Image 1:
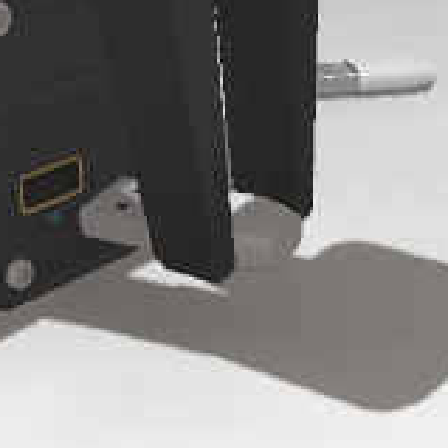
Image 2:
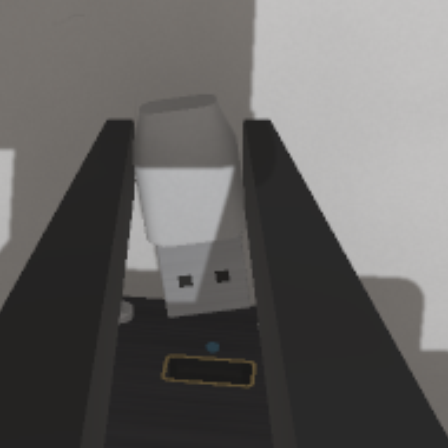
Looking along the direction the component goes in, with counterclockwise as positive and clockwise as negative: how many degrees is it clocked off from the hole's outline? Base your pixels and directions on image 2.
7°
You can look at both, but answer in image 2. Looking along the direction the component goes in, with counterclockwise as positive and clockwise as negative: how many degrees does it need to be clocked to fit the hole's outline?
-7°
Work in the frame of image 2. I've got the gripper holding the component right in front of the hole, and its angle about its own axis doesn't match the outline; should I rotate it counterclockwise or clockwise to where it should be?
Rotate it 7° clockwise.
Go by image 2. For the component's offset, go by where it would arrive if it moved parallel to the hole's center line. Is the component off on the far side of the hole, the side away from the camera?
Yes
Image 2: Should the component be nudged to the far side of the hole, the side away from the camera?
No
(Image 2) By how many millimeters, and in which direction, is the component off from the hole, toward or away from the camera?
1.3 mm away from the camera
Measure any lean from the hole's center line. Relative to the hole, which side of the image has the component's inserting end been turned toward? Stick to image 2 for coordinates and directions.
Right
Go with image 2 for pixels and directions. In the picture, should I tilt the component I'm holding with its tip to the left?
Yes
